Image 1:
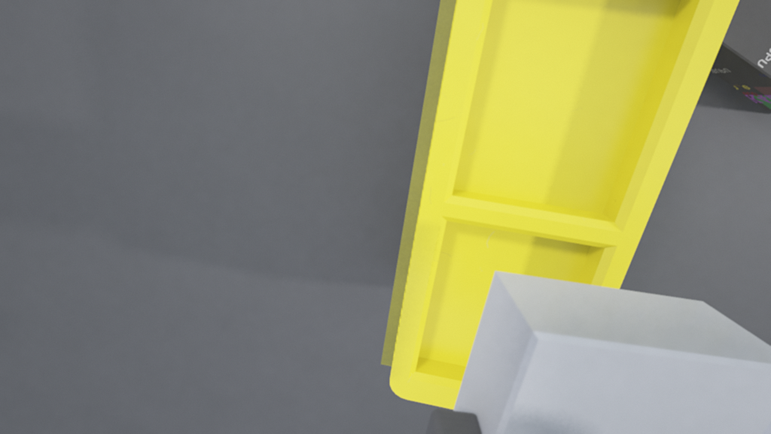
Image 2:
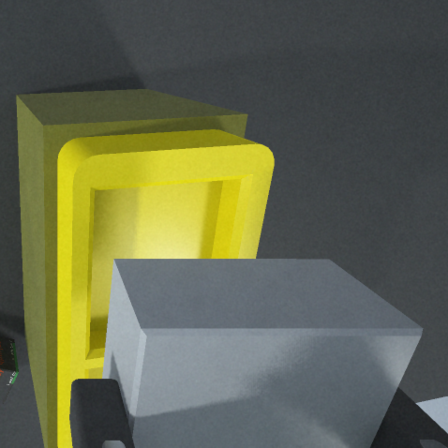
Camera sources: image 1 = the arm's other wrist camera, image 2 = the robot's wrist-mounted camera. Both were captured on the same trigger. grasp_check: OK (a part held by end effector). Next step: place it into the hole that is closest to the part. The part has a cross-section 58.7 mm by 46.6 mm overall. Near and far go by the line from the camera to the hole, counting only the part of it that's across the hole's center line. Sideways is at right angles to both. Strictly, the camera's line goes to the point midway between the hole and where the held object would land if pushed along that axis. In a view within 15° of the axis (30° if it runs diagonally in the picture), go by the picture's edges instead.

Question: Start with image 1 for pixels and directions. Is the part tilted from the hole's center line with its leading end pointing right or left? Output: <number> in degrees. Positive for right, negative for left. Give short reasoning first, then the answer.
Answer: Leading end at (555, 390)
10 mm back along its center line: (576, 426)
If it were straight, that would be at (569, 425)
The difference has a component of 6.4 px right
At about 4.91 px/mm, that's 6.4 / 4.91 = 1.3 mm
Its rear end leans asin(1.3 / 10) = 7° that way, so its leading end points left
Answer: -7
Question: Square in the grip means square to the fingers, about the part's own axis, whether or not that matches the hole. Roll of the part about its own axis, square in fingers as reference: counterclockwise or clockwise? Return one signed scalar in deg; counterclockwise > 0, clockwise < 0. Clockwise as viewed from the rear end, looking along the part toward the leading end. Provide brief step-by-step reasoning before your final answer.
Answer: Across its leading end, its midline runs from (464, 378) to (642, 401)
Square in the fingers, that would run from (464, 378) to (642, 401)
So it's rolled about 0°
Answer: 0
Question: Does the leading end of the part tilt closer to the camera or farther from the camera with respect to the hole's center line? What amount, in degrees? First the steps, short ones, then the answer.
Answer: Leading end at (555, 390)
10 mm back along its center line: (576, 426)
If it were straight, that would be at (569, 425)
The difference has a component of 2.0 px farther from the camera
At about 3.6 px/mm, that's 2.0 / 3.6 = 0.6 mm
Its rear end leans asin(0.6 / 10) = 3° that way, so its leading end points closer to the camera
Answer: Closer, 3 degrees
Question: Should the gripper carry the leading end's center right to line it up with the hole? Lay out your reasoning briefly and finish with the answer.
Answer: Leading end at (555, 390), hole at (501, 319)
Gap along the axis ≈ 30.8 mm
Pushed straight in, it lands at (525, 315)
Its miss has a component of 24.3 px right
Scale that way ≈ 3.2 px/mm
Offset = 24.3 / 3.2 = 7.6 mm
Answer: No
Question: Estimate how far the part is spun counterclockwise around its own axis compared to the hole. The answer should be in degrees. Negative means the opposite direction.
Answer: -2
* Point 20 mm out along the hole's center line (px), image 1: (513, 363)
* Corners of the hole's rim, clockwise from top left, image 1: (446, 223), (607, 250), (548, 403), (414, 375)
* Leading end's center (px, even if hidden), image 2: (198, 359)
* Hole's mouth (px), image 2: (164, 272)
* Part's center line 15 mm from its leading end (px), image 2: (230, 420)
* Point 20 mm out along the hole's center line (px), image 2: (200, 315)
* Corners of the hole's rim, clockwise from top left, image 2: (96, 193), (246, 180), (218, 336), (91, 354)
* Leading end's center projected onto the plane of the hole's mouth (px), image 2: (143, 283)
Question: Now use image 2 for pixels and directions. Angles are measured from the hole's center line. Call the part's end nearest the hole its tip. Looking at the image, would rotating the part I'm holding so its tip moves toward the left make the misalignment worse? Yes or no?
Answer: No
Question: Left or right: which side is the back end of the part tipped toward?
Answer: Left
